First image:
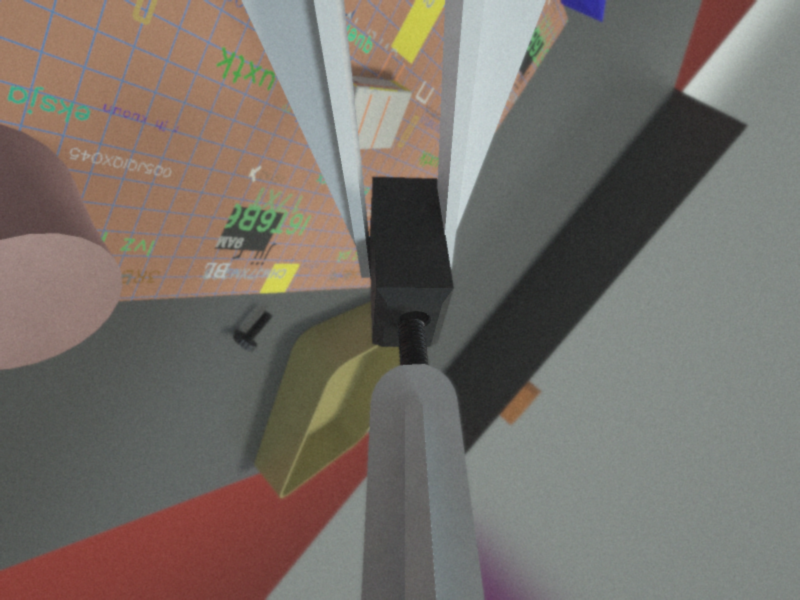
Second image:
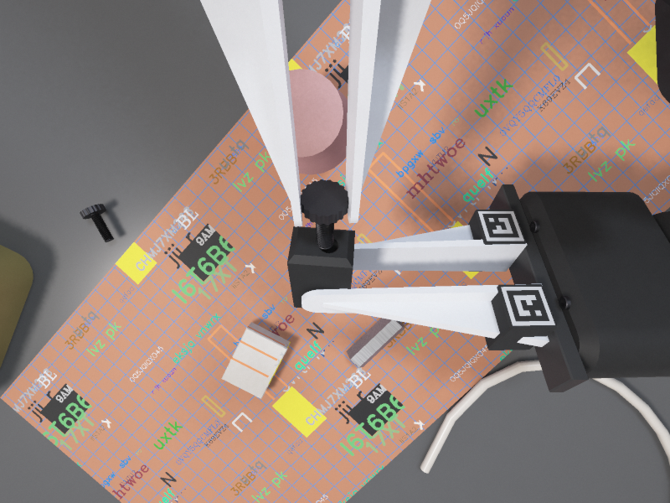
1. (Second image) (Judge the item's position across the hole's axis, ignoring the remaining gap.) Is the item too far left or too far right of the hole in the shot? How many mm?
Left, 1 mm
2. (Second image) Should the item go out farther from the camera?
No
